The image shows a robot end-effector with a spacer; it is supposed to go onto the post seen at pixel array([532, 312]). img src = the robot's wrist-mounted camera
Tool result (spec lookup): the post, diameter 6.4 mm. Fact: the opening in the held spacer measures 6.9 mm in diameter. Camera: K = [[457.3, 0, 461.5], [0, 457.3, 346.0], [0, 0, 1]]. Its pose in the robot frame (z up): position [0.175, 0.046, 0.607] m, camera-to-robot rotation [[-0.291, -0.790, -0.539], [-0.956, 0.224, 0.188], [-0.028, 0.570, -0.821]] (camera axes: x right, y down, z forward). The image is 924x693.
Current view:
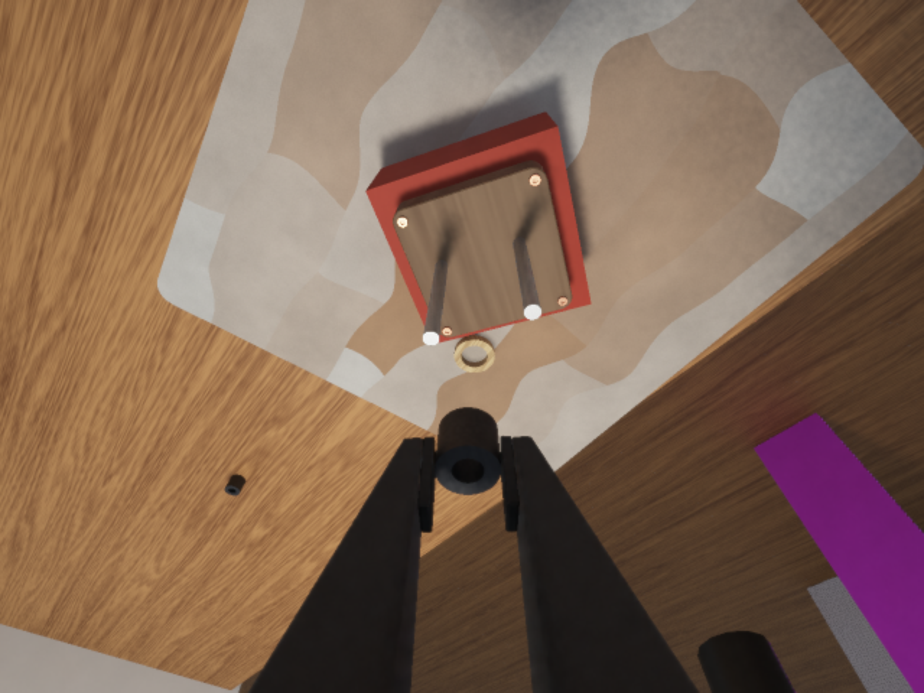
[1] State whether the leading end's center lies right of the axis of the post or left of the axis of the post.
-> Left
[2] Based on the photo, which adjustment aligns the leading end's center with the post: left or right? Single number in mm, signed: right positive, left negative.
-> 21.3
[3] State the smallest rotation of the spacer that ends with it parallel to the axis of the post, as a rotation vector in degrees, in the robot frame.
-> [-2, -5, 0]
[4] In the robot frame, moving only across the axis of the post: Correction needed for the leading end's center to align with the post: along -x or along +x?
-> -x
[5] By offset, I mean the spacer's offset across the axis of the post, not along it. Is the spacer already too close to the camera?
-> Yes
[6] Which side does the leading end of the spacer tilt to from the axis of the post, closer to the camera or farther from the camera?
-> Farther
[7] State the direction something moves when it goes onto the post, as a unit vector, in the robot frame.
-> [0.00, 0.00, -1.00]
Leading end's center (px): (468, 430)
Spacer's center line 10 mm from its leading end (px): (467, 460)
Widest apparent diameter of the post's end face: 17 px
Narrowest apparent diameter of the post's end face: 15 px
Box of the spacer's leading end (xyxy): [438, 406, 497, 452]
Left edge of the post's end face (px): (524, 313)
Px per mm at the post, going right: 2.7
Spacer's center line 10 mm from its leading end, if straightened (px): (467, 464)
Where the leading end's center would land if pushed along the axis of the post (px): (471, 288)
